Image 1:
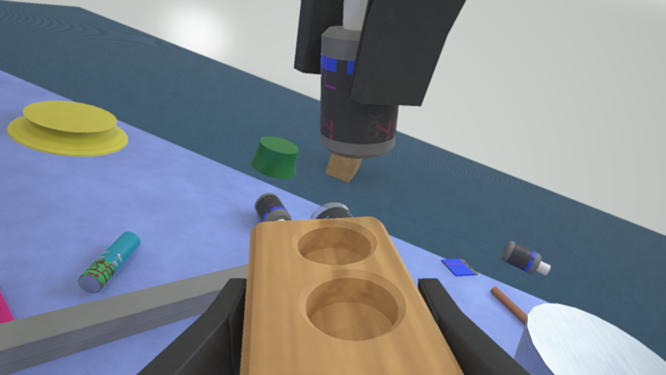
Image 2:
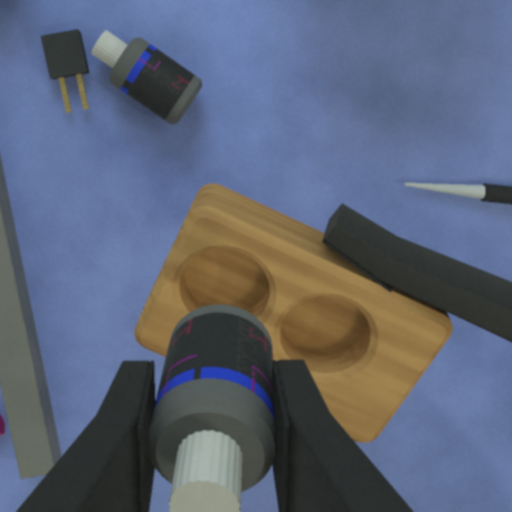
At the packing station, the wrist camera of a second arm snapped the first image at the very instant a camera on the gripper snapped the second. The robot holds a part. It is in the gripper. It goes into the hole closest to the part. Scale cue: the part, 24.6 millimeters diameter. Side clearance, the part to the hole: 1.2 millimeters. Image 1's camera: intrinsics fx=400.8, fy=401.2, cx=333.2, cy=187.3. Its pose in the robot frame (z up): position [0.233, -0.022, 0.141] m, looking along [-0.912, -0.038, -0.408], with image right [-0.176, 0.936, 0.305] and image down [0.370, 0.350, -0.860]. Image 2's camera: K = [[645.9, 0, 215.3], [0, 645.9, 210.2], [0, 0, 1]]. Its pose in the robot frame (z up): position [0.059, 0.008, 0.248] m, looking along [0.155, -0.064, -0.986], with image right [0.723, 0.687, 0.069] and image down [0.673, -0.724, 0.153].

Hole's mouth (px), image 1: x=334, y=240
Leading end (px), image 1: x=356, y=147
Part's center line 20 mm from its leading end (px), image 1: x=360, y=86
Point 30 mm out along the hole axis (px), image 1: x=336, y=163
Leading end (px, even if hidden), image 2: x=221, y=344
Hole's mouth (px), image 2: x=223, y=293
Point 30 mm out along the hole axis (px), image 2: x=212, y=350
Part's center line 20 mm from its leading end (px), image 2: x=215, y=398
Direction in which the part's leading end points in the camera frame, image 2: [0.07, -0.39, 0.92]
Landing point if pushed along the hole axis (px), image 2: x=233, y=276
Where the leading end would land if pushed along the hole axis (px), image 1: x=352, y=239
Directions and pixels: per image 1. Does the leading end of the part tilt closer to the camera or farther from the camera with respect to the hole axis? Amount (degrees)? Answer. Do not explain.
2 degrees farther
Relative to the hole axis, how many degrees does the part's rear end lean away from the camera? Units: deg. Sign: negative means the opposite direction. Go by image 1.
-2
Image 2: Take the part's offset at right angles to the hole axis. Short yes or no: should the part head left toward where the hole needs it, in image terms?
Yes
